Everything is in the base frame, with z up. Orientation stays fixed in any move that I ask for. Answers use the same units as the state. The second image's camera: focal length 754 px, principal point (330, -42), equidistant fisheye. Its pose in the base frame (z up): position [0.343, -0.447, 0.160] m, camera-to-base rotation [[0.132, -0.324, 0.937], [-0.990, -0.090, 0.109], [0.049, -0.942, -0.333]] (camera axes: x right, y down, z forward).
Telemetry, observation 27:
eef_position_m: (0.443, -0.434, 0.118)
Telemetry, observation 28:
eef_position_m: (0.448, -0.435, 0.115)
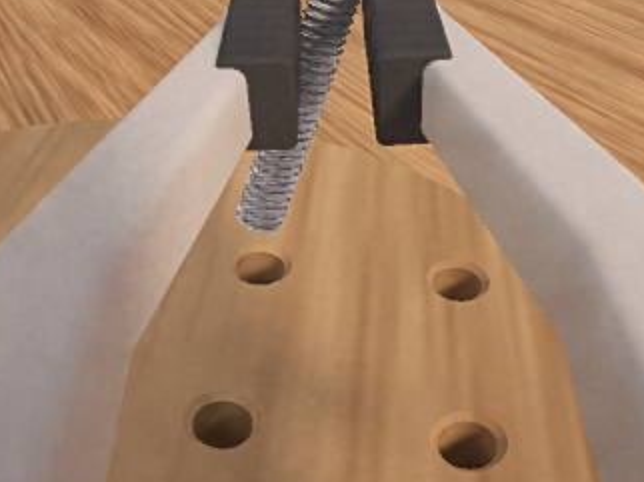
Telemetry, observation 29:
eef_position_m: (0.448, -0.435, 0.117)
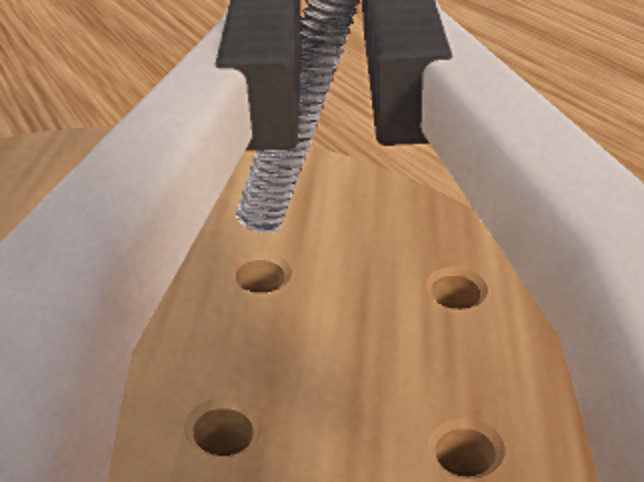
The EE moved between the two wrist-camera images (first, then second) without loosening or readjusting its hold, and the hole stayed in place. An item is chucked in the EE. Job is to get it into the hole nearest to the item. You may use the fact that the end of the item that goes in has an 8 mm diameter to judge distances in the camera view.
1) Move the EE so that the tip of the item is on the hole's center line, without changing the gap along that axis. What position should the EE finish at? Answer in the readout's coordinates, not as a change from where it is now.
(0.453, -0.434, 0.117)
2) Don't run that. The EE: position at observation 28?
(0.448, -0.435, 0.115)
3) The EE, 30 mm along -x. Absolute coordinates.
(0.418, -0.435, 0.117)
